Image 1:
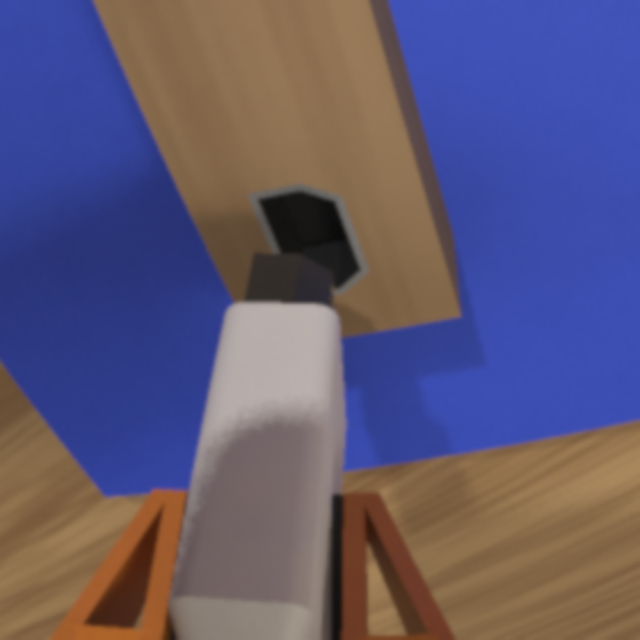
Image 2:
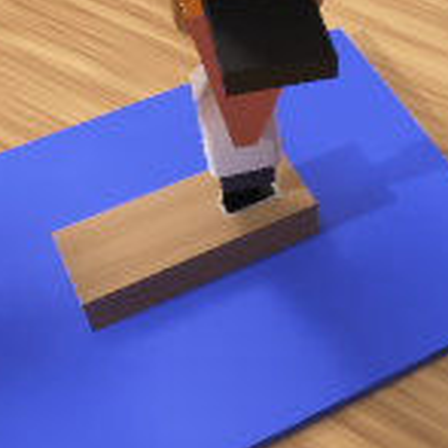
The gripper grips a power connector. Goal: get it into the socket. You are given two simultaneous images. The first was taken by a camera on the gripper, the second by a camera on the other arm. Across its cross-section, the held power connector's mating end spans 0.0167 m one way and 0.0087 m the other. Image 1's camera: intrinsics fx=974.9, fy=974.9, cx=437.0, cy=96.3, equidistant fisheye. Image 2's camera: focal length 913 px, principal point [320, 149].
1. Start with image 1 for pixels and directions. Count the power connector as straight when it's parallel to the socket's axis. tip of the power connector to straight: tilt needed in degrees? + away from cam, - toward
-2°
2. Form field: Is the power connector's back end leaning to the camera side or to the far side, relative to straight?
The back end leans 2° to the camera side.
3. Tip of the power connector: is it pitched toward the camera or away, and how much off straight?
Away, 2°
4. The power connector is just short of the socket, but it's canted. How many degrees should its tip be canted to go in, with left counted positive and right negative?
+2°
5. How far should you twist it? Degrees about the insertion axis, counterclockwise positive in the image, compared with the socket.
+14
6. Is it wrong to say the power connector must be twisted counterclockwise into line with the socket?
No
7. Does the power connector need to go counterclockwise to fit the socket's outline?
Yes
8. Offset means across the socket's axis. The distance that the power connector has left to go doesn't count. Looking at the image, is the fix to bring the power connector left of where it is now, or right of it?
The fix is to bring it right.
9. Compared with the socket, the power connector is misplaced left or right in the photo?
Left
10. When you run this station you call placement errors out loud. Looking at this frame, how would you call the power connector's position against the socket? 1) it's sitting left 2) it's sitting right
1
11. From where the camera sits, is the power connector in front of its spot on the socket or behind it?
behind
